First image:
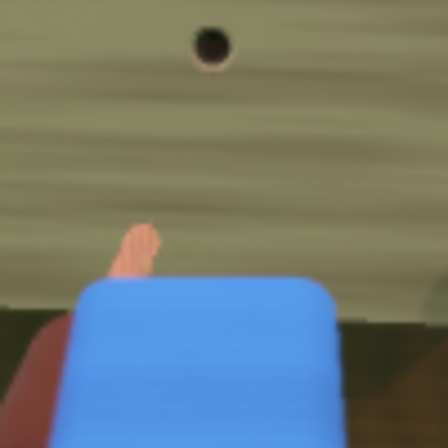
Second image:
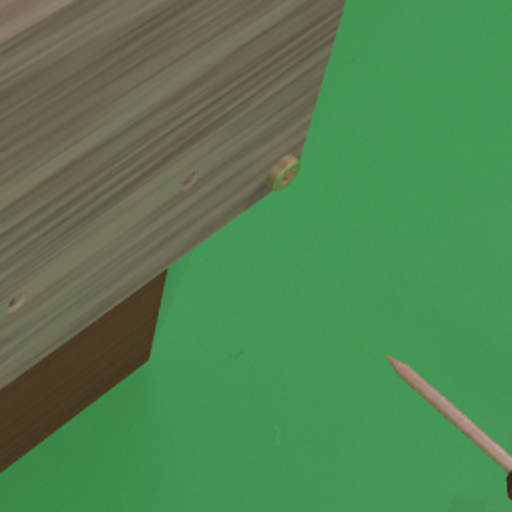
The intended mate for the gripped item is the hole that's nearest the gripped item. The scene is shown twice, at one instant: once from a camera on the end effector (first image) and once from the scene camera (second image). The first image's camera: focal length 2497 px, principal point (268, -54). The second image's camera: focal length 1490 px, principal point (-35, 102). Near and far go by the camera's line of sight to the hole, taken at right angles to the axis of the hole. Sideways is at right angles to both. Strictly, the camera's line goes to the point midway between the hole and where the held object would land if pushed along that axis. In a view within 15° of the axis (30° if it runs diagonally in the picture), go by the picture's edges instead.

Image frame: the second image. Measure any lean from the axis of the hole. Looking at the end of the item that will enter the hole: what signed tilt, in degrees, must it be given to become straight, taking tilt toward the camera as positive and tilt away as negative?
2°
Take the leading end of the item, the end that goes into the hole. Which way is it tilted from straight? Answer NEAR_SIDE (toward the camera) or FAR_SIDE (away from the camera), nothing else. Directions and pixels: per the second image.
FAR_SIDE
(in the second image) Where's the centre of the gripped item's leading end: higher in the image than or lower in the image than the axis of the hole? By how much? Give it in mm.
lower, 1.1 mm
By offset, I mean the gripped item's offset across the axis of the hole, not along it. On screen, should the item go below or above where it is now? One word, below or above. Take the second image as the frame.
above
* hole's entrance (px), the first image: (212, 49)
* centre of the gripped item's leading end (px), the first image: (149, 224)
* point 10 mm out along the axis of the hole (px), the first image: (203, 87)
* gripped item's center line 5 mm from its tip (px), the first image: (137, 252)
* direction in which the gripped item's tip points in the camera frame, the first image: [0.08, -0.21, 0.97]
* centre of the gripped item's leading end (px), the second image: (386, 356)
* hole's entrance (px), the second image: (190, 181)
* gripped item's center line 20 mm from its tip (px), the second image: (503, 459)
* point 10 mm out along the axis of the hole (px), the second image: (239, 222)
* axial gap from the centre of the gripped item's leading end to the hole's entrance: 38.7 mm
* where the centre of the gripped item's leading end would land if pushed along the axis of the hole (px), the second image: (184, 185)
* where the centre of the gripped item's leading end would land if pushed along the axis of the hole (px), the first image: (194, 48)
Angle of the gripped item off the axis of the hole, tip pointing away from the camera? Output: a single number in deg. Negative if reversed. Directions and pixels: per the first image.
+1
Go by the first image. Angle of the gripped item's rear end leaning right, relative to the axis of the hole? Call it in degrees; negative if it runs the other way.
-3
